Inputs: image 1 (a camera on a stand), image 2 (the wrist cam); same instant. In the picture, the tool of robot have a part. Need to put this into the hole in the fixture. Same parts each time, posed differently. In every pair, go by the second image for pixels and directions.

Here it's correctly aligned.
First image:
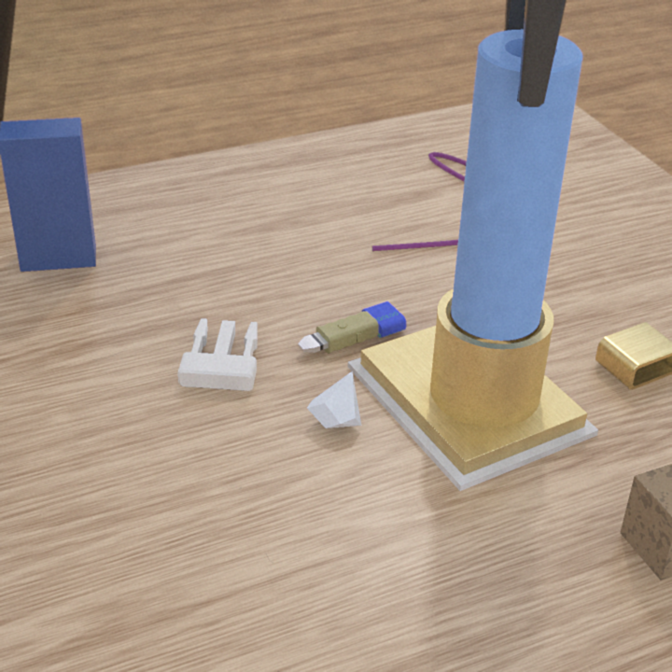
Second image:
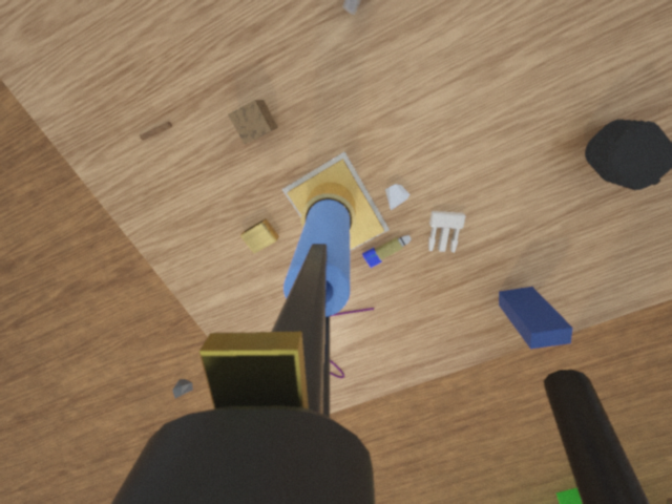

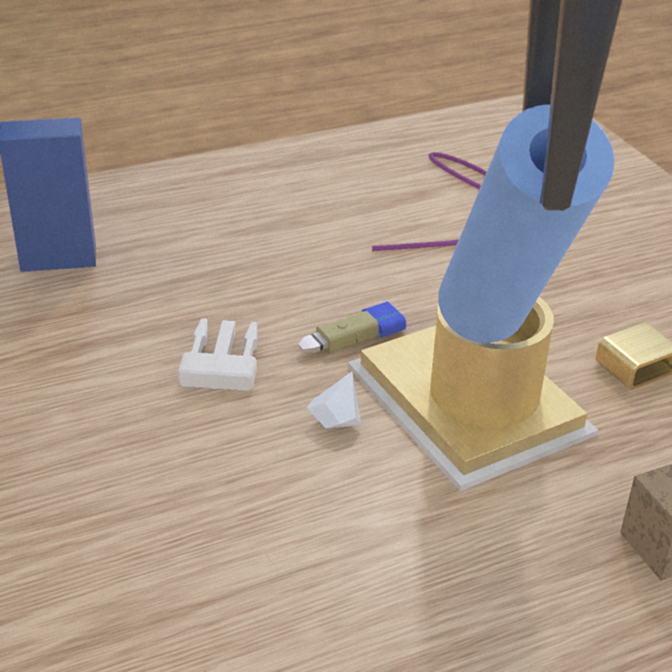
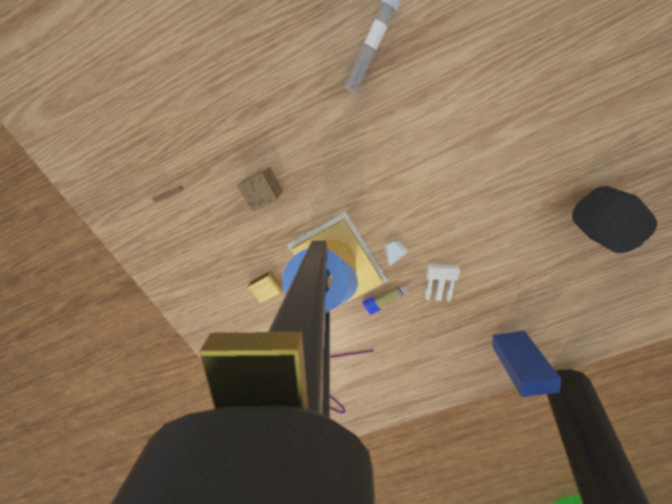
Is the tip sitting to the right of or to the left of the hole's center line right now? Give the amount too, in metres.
Right, 0.006 m
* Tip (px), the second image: (337, 282)
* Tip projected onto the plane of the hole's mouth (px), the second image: (337, 277)
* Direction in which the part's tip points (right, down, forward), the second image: [0.07, 0.12, 0.99]
